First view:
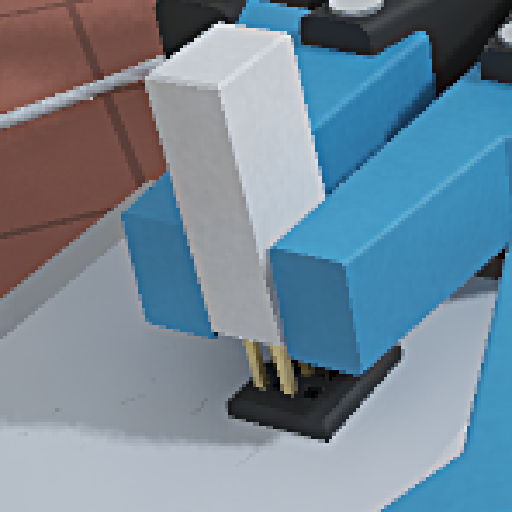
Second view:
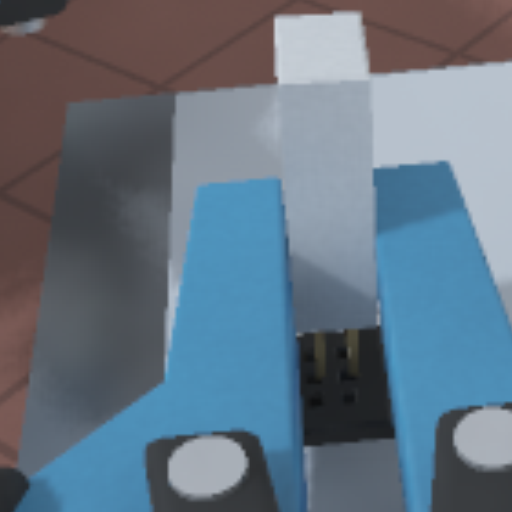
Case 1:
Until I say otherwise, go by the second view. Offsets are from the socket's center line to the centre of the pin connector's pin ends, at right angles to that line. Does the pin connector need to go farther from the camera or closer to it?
Closer to the camera, by 1.7 mm.

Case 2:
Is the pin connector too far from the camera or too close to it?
Too far from the camera, by 1.7 mm.

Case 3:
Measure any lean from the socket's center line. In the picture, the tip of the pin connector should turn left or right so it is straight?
right
